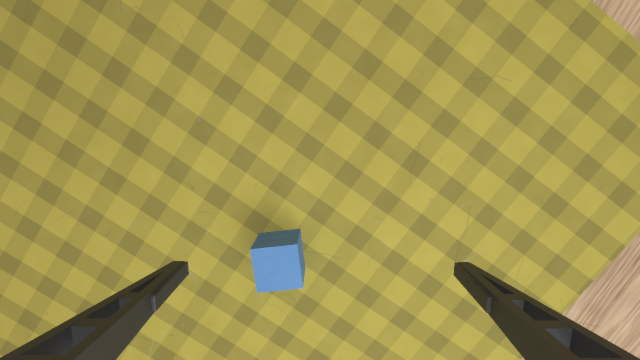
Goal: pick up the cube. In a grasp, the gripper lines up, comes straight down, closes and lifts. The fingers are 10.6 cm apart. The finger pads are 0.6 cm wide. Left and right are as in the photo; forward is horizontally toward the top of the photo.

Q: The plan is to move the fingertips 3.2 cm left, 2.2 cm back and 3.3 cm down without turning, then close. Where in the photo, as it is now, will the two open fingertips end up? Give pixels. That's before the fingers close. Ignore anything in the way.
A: (157, 278) and (362, 279)

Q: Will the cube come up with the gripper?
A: No.
